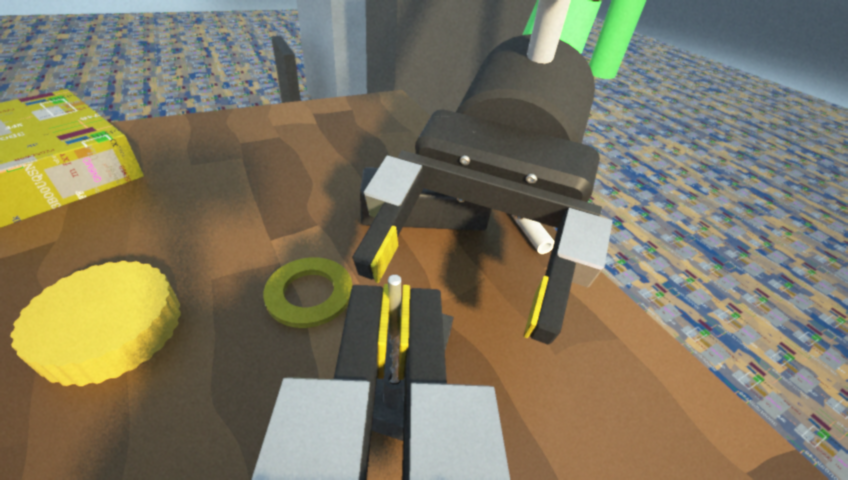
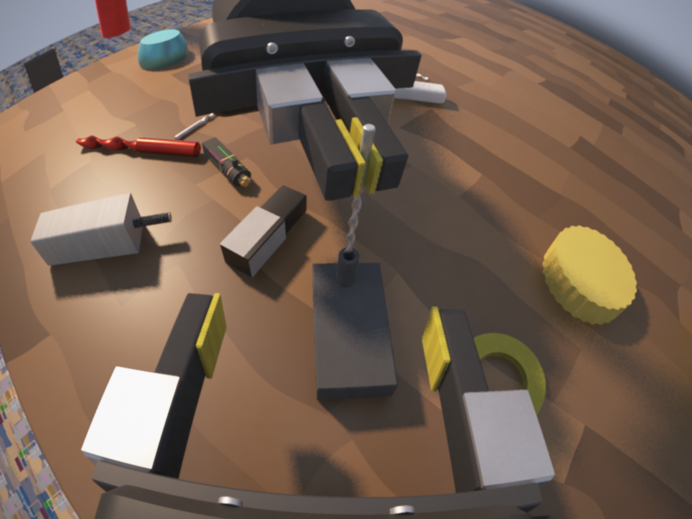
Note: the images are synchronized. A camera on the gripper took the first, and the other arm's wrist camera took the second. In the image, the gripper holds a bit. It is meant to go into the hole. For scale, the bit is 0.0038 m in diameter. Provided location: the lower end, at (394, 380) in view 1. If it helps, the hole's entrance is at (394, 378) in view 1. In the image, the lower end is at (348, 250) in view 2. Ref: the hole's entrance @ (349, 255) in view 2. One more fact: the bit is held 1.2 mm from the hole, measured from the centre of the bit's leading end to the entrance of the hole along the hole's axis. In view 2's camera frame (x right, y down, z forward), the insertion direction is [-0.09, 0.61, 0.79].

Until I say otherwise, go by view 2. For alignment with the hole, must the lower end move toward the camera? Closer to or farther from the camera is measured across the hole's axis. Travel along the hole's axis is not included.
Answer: Yes
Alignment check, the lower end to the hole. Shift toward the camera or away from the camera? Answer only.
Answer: Toward
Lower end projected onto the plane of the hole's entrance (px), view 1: (394, 382)
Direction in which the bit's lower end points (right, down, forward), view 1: [-0.05, 0.73, 0.68]
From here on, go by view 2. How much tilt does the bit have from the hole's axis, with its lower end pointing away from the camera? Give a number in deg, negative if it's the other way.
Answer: -1
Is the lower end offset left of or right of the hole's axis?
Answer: Left
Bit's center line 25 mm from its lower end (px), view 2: (355, 207)
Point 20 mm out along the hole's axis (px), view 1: (396, 351)
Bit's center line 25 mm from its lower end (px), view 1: (394, 345)
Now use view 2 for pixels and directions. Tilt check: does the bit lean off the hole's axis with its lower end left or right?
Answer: Left
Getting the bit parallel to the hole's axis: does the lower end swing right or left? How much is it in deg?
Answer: 2° right
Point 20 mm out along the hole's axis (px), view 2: (353, 223)
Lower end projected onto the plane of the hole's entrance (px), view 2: (347, 252)
